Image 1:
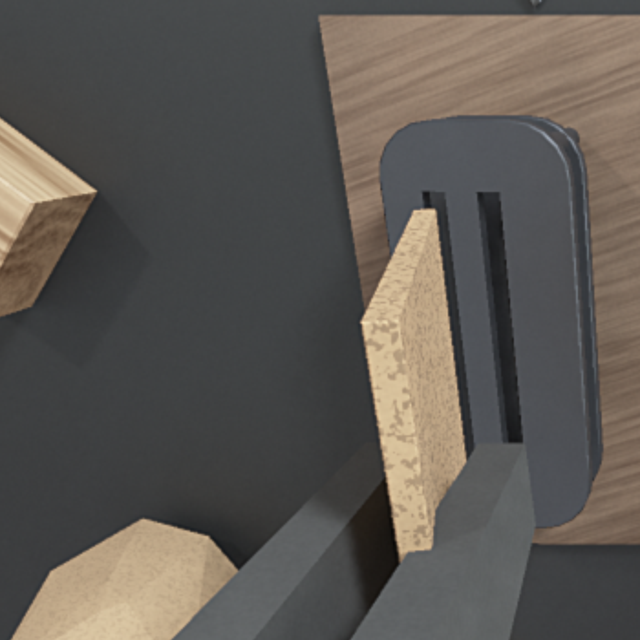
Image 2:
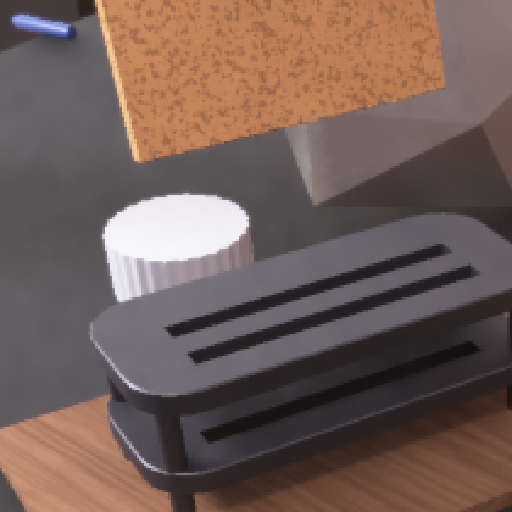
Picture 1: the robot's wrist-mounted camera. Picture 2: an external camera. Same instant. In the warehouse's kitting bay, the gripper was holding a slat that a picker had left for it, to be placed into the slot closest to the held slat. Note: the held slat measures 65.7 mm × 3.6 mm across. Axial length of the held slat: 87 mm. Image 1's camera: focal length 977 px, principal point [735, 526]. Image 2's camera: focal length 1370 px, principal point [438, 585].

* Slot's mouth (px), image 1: [503, 345]
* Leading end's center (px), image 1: [447, 385]
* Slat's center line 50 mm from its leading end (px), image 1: [436, 482]
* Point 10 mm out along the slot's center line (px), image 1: [493, 356]
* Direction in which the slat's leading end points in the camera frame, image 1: [-0.23, -0.42, 0.88]
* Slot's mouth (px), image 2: [314, 288]
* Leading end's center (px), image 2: [296, 123]
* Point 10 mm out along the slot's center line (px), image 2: [310, 245]
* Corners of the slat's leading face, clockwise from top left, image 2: [134, 161], [436, 87], [445, 88], [140, 163]
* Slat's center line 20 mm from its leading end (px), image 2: [276, 14]
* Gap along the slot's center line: 37.5 mm
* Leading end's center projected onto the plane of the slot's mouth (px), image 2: [312, 294]
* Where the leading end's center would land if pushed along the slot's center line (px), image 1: [492, 338]

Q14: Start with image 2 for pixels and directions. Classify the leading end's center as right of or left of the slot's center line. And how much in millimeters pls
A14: Left, 0.5 mm

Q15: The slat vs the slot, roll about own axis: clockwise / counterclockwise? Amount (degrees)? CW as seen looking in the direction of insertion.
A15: 0 degrees

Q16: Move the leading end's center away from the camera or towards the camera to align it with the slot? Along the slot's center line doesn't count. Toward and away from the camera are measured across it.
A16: Away

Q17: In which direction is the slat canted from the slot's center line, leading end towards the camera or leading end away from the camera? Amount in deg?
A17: Towards, 13 degrees

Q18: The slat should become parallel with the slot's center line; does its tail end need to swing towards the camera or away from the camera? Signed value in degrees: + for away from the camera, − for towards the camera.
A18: -13

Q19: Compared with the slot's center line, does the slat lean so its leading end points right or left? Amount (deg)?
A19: Right, 5 degrees

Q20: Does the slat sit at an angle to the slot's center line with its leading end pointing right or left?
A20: Right
